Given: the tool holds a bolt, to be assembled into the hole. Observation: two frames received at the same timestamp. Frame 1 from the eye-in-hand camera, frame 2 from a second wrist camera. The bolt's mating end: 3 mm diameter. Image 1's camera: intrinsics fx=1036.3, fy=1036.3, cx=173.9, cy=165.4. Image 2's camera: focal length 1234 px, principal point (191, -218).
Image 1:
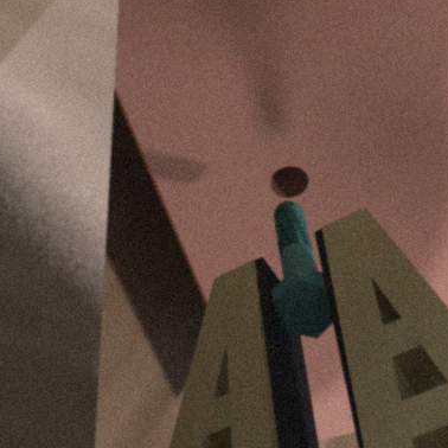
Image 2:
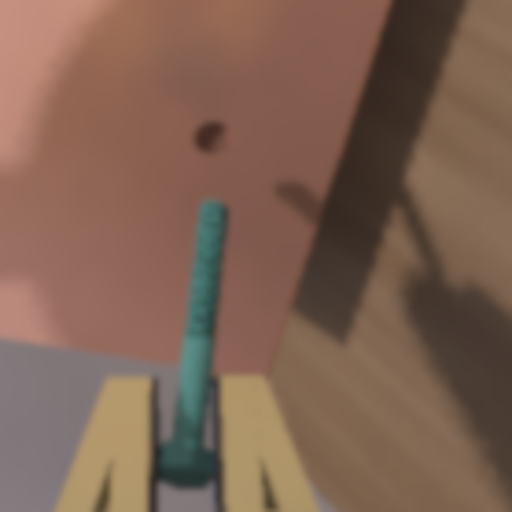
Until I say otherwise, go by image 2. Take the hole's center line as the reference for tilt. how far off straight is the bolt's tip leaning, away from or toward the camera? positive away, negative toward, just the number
-19.7°

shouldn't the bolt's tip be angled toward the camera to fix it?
no

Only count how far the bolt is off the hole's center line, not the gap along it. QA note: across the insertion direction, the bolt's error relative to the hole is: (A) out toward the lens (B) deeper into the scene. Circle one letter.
B

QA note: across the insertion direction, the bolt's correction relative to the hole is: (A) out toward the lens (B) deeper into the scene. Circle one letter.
A

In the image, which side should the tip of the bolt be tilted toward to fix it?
Left

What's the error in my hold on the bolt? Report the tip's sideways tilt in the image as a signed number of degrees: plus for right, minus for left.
8.3°
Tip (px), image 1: (288, 214)
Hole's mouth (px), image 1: (289, 182)
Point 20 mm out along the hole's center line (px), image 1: (313, 309)
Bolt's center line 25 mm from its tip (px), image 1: (307, 307)
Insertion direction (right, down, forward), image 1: [-0.02, -0.57, 0.82]
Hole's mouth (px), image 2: (213, 138)
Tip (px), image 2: (214, 207)
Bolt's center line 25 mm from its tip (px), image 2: (184, 477)
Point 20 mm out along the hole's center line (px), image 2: (219, 278)
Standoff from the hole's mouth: 0.0081 m
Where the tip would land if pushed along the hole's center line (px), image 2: (212, 154)
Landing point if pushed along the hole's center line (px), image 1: (280, 168)

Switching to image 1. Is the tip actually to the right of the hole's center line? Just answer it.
No
